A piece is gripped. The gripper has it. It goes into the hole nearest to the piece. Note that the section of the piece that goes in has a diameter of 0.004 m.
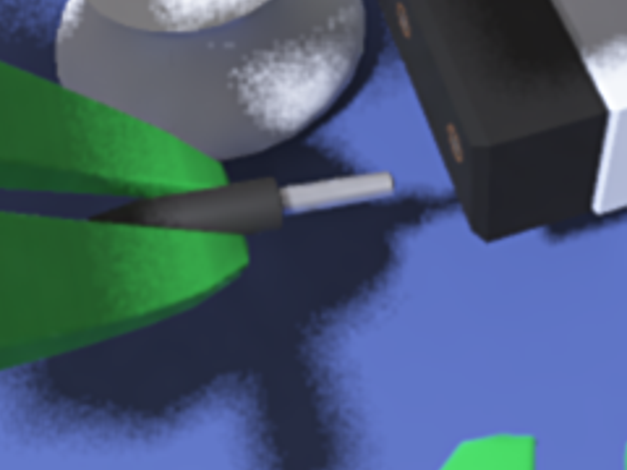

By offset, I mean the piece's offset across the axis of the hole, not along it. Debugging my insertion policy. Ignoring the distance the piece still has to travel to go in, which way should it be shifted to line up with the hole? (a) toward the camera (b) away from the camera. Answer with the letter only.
a

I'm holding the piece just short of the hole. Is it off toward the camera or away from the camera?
It's off away from the camera.
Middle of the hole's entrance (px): [455, 143]
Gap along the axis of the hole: 10.1 mm
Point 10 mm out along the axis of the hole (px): [391, 161]

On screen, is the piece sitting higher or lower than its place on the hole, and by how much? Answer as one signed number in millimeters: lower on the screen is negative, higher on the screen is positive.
-3.1 mm

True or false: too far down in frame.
True
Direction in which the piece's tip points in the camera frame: [0.92, -0.14, 0.36]

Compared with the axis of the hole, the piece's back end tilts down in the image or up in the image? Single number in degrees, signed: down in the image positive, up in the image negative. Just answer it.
-6

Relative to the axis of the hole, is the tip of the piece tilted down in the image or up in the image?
Down
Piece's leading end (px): [392, 182]
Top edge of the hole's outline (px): [451, 129]

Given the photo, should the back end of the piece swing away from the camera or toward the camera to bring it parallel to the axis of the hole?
Away

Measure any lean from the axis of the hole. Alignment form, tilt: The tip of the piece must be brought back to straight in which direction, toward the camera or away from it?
The tip must be brought back 9° toward the camera.
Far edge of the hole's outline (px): [452, 144]
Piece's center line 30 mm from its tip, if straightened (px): [197, 239]
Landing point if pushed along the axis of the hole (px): [454, 164]
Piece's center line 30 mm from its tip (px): [193, 217]
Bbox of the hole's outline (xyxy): [450, 129, 459, 156]
